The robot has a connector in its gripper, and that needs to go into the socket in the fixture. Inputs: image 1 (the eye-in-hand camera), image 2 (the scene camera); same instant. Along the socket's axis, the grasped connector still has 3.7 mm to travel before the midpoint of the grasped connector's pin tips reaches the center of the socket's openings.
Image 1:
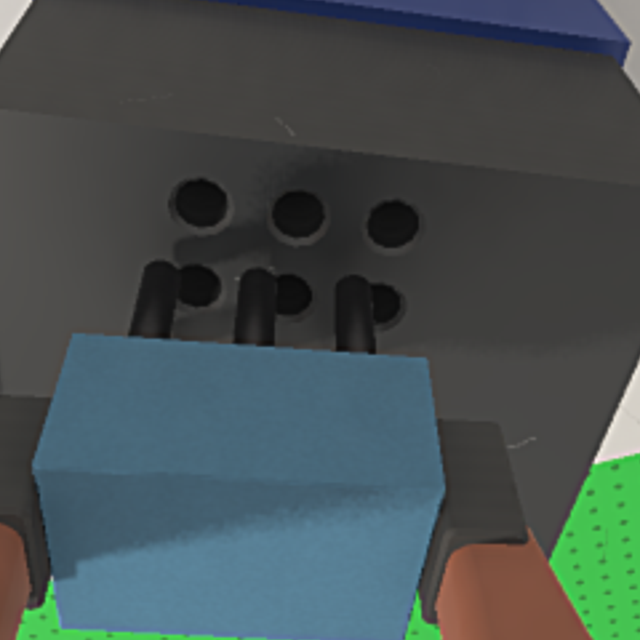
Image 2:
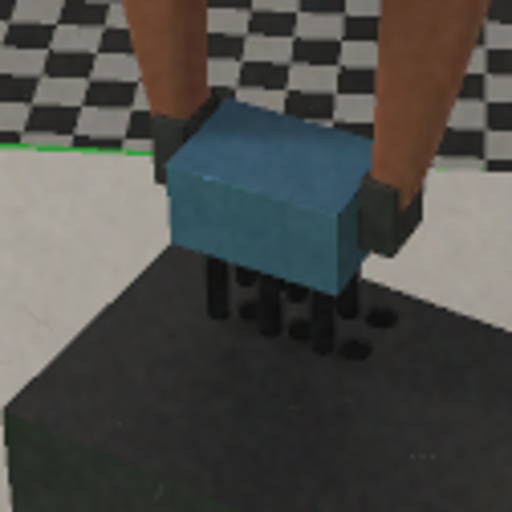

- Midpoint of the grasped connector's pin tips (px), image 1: [255, 321]
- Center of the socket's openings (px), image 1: [292, 259]
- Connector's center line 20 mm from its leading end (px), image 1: [247, 426]
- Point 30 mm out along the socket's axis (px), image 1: [293, 410]
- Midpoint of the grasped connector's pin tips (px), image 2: [283, 312]
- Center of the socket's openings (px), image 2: [317, 313]
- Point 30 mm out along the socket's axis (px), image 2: [321, 196]
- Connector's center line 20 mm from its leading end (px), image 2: [282, 236]
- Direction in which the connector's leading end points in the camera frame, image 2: [0.02, 0.74, 0.67]
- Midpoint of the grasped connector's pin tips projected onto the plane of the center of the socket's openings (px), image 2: [283, 326]
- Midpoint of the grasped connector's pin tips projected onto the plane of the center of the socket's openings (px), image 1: [256, 305]
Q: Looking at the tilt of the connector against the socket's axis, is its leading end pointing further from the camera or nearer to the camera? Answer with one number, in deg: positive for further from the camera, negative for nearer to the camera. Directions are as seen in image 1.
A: -2
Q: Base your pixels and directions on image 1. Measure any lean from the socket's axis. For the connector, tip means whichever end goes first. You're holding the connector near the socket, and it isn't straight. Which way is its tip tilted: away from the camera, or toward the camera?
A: toward
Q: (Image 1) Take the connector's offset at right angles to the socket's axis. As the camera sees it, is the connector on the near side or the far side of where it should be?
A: the far side
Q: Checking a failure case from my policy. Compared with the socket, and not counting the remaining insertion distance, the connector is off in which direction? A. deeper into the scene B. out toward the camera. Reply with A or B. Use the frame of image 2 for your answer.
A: B
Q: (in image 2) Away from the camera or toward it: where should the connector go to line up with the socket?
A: Away from it
